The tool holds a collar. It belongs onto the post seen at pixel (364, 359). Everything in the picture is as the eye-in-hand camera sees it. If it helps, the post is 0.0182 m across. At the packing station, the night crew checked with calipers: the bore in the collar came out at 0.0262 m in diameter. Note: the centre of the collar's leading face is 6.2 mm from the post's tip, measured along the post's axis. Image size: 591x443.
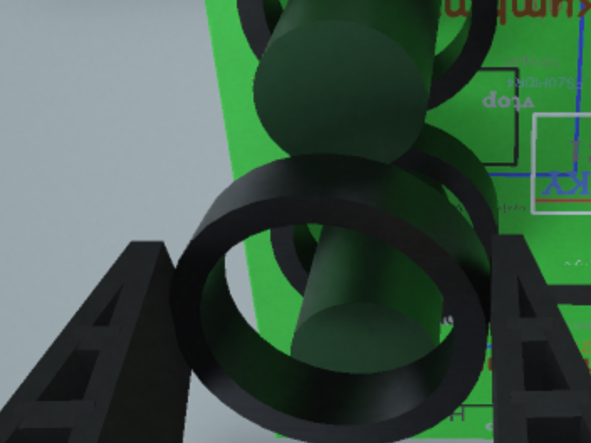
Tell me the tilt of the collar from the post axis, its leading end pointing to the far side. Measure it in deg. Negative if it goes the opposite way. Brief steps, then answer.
Leading end at [343, 282]
10 mm back along its center line: [323, 342]
If it were straight, that would be at [330, 344]
The difference has a component of 0.7 px to the near side
At about 7.47 px/mm, that's 0.7 / 7.47 = 0.1 mm
Its back end leans asin(0.1 / 10) = 1° that way, so its leading end points to the far side
So: +1
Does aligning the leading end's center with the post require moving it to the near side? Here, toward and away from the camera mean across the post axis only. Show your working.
Leading end at [343, 282], post at [364, 359]
Gap along the axis ≈ 6.2 mm
Pushed straight on, it lands at [351, 247]
Its miss has a component of 108.2 px to the near side
Scale that way ≈ 6.5 px/mm
Offset = 108.2 / 6.5 = 16.6 mm
So: no
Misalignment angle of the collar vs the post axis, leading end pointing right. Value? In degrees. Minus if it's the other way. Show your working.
Leading end at [343, 282]
10 mm back along its center line: [323, 342]
If it were straight, that would be at [330, 344]
The difference has a component of 7.2 px left
At about 10.05 px/mm, that's 7.2 / 10.05 = 0.7 mm
Its back end leans asin(0.7 / 10) = 4° that way, so its leading end points right
So: +4
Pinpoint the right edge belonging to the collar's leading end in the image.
[489, 314]
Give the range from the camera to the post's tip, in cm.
12.7 cm
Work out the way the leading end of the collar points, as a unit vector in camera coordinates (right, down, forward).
[0.08, -0.49, 0.87]
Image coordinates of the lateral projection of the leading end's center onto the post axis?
[357, 396]
